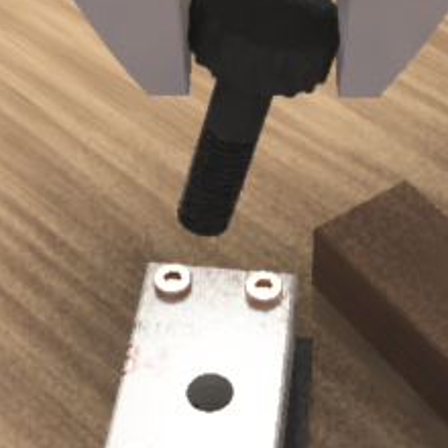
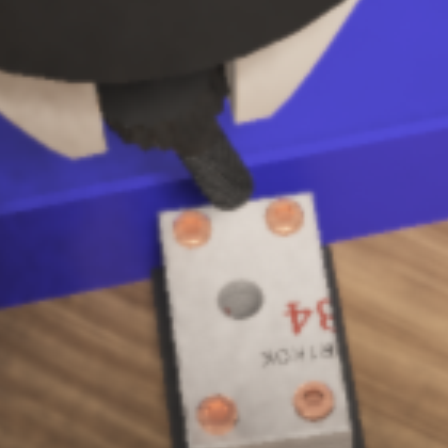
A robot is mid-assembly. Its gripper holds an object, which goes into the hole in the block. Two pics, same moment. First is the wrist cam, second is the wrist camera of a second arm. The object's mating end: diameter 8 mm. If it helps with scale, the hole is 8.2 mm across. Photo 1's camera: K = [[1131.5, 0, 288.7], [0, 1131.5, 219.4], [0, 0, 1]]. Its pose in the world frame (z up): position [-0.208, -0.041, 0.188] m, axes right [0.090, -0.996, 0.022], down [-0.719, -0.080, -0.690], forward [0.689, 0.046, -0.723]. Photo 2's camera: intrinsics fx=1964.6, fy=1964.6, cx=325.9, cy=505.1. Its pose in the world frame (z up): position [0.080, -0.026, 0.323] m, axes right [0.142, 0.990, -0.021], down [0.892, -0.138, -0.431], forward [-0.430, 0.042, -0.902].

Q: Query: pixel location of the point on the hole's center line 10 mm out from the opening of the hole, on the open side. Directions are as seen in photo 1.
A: (208, 356)

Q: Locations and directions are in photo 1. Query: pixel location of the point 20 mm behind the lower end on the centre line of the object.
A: (237, 112)

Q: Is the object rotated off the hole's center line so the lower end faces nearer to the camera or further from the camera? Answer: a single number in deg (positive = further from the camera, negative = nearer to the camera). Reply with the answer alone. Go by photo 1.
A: -2

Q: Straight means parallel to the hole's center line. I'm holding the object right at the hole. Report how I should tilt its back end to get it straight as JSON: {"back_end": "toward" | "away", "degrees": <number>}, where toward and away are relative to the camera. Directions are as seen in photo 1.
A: {"back_end": "toward", "degrees": 2}

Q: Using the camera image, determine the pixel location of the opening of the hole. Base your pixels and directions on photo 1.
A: (209, 392)

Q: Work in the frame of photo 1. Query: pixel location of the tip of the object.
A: (202, 218)

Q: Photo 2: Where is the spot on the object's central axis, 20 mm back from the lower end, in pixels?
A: (189, 126)

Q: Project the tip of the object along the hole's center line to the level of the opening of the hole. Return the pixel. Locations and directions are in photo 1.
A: (210, 374)

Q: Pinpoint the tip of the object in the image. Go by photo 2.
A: (231, 189)

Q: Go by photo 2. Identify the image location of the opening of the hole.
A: (240, 299)

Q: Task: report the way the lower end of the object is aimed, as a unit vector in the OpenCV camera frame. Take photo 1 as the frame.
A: [-0.28, 0.70, 0.66]

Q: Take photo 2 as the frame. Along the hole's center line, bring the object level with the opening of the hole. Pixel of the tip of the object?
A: (245, 316)

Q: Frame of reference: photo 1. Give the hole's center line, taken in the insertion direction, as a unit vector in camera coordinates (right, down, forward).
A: [-0.02, 0.69, 0.72]

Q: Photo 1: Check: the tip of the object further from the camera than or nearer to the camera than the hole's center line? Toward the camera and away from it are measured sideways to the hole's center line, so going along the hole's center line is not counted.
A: further

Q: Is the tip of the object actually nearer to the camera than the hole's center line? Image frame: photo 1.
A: no

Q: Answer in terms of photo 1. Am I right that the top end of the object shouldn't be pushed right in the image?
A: Yes

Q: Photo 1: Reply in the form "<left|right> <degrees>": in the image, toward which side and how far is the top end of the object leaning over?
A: right 15

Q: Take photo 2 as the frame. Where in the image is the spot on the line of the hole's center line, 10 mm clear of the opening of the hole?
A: (236, 268)
